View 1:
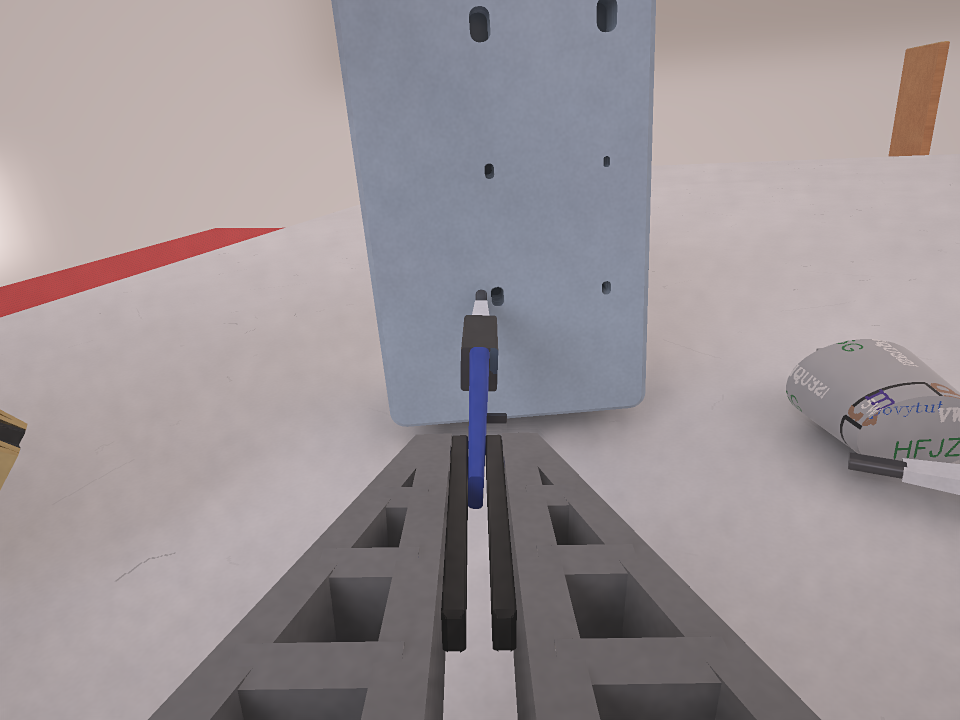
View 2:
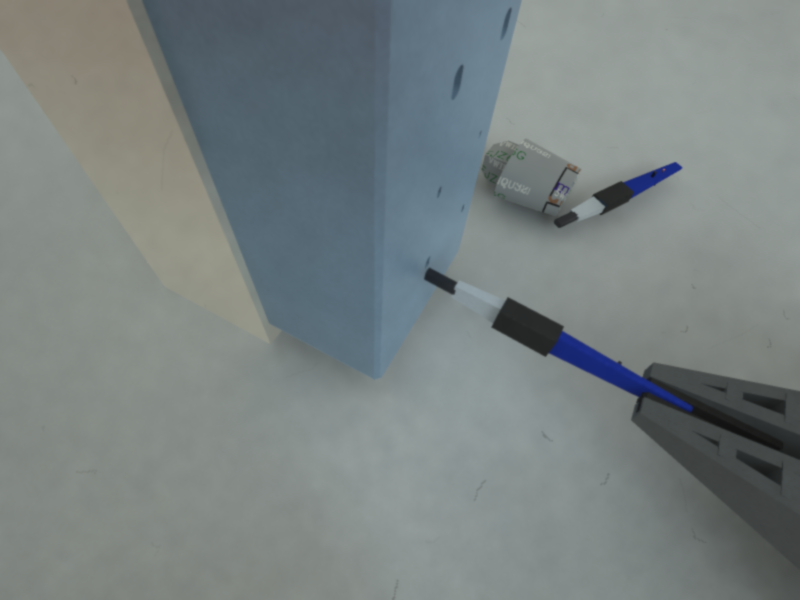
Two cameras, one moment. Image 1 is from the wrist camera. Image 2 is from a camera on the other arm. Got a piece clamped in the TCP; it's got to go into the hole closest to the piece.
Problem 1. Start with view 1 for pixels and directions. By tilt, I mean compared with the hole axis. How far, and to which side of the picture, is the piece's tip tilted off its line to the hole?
3° to the right

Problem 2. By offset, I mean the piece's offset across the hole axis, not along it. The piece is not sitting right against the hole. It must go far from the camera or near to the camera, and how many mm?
Far from the camera, by 0.7 mm.

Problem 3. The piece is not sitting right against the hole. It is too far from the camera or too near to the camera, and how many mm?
Too near to the camera, by 0.7 mm.

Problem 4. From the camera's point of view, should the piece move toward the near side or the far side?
Toward the far side.

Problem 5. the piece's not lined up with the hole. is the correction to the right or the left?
to the right

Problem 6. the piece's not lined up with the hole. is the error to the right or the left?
to the left

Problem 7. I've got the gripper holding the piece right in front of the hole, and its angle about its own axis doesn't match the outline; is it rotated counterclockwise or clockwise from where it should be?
It's rotated 5° clockwise from where it should be.

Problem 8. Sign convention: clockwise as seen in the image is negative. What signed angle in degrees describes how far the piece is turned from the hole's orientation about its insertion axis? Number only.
-5
